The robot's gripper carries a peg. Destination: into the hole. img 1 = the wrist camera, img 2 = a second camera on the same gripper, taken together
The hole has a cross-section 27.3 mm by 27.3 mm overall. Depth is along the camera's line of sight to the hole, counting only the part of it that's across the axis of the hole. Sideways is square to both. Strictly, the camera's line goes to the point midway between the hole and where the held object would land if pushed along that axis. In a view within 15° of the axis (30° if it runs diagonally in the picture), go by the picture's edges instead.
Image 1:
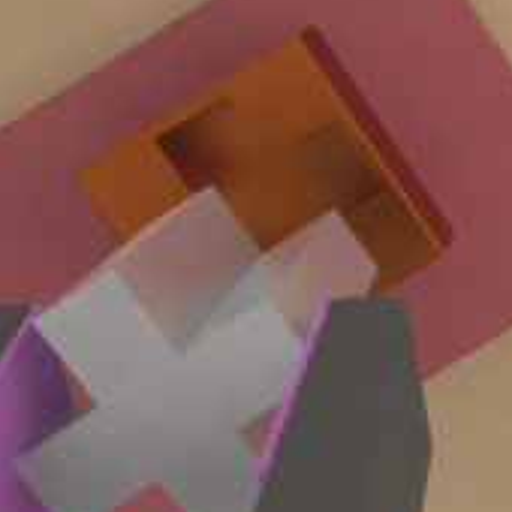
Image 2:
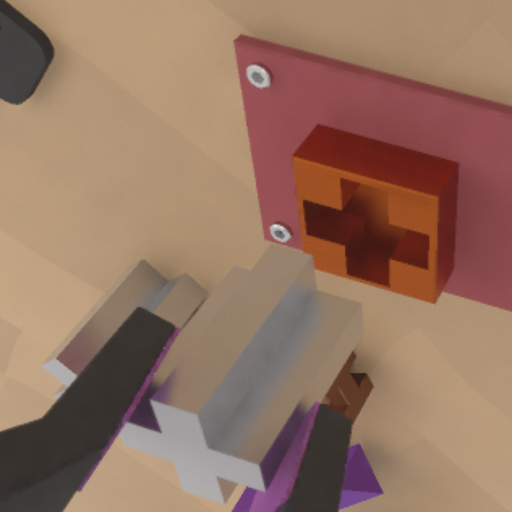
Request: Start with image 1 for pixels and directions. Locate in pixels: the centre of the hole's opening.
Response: (260, 215)
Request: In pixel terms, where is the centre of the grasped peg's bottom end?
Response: (254, 305)
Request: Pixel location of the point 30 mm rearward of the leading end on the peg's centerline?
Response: (185, 394)
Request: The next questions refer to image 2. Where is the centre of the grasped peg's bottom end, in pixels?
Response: (299, 298)
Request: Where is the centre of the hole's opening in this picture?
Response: (366, 235)
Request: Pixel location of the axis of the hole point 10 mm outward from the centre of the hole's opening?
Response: (345, 267)
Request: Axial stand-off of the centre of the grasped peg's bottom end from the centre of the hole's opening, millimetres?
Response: 25.5 mm
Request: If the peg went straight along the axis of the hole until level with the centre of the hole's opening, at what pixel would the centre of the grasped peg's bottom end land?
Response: (357, 212)
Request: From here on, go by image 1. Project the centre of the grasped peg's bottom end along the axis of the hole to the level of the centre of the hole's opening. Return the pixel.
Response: (300, 247)
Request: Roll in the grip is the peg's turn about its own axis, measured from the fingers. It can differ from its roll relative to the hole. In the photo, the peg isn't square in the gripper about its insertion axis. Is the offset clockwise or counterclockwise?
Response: Counterclockwise
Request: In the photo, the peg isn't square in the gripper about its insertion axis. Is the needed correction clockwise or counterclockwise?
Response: Clockwise
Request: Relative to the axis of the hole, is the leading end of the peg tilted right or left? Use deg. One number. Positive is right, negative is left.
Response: -1
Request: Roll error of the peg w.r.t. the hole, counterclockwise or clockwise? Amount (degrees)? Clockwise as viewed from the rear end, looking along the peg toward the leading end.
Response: counterclockwise, 1 degree
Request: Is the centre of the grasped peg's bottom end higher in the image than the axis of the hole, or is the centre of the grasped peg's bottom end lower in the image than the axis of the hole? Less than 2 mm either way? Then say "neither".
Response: lower
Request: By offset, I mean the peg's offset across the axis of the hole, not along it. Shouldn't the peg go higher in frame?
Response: Yes
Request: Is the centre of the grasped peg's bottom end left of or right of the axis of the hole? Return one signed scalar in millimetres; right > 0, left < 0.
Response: 4.3
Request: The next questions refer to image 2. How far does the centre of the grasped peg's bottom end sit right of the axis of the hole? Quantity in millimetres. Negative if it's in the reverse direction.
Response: -3.9
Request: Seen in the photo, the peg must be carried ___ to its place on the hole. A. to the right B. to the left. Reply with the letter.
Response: A
